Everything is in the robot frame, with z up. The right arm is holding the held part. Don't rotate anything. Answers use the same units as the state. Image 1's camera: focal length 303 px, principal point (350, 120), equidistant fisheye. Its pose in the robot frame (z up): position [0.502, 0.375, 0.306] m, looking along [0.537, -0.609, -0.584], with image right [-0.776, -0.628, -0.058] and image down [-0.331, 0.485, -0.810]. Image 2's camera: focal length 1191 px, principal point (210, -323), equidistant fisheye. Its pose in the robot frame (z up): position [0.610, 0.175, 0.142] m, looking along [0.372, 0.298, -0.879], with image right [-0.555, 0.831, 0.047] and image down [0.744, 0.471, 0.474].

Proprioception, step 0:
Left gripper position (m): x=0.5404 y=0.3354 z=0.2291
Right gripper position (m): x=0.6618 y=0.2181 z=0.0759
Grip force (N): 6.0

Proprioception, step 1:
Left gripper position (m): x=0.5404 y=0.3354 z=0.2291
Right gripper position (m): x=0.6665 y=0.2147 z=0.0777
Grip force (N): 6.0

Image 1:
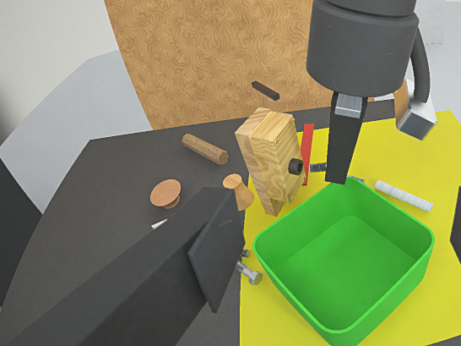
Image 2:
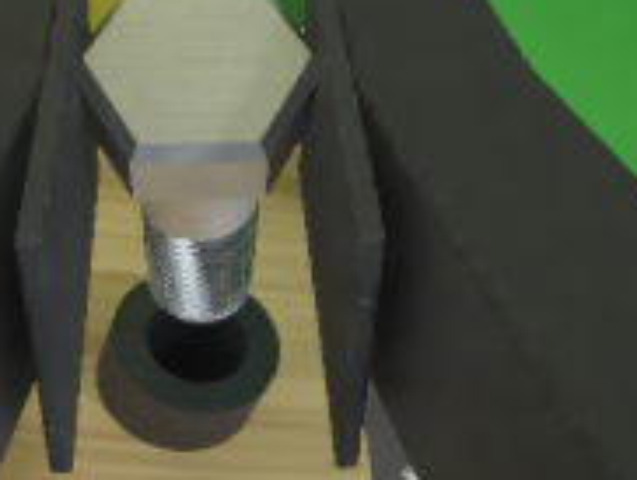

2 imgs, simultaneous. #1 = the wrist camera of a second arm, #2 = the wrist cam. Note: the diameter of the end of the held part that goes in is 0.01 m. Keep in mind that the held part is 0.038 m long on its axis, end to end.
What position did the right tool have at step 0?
x=0.6618 y=0.2181 z=0.0759
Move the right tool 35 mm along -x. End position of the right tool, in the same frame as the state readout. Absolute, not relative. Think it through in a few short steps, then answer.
Now at x=0.6665 y=0.2147 z=0.0777
Move by x=-0.0350 y=0.0000 z=0.0000
x: 0.6665 - 0.0350 = 0.6315
y: 0.2147 + 0.0000 = 0.2147
z: 0.0777 + 0.0000 = 0.0777
=> x=0.6315 y=0.2147 z=0.0777
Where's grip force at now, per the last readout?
6.0 N
